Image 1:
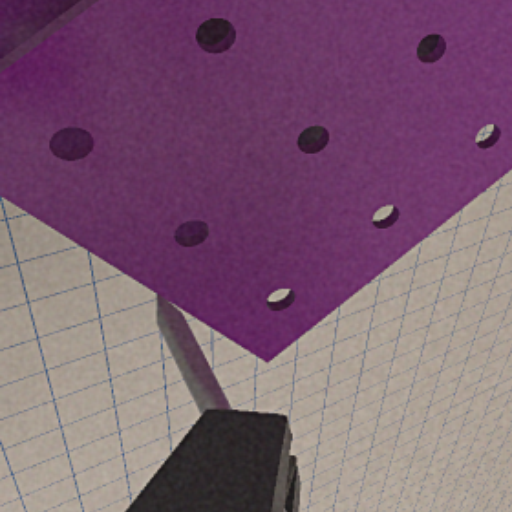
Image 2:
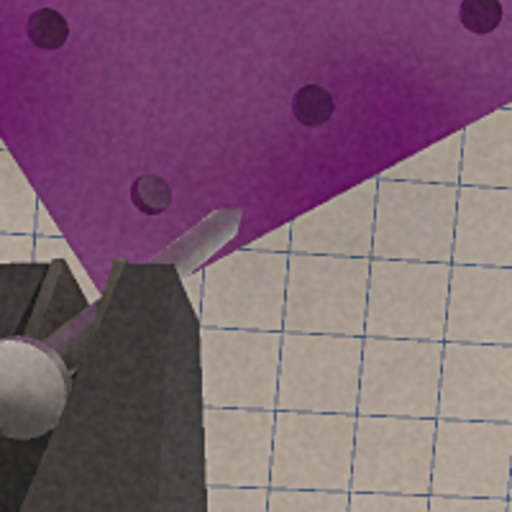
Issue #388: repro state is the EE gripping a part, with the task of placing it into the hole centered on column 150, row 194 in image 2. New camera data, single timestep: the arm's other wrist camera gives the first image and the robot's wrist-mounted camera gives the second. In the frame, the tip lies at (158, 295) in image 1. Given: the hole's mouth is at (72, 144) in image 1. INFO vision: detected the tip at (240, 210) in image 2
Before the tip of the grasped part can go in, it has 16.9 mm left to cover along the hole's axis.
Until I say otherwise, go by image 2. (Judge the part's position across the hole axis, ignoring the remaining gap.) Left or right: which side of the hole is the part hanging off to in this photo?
right

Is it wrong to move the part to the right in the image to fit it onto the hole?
Yes

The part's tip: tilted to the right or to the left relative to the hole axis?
Right

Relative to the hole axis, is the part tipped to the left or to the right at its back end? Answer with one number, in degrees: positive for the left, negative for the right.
+3

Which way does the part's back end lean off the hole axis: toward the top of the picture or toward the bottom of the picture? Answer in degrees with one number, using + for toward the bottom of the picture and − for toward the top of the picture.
-1

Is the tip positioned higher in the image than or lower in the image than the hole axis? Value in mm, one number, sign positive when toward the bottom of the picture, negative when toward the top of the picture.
-3

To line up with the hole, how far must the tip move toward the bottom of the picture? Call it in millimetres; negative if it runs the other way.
+3
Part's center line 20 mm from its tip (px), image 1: (202, 383)
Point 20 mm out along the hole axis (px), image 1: (108, 226)
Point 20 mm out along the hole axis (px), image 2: (85, 243)
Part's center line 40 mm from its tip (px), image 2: (75, 342)
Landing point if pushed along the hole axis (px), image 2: (279, 172)
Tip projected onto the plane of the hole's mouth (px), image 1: (127, 228)

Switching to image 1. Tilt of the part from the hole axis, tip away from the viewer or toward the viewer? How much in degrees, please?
Away, 3°

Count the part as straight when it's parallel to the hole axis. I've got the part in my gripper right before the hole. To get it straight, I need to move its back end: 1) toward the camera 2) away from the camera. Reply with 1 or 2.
2
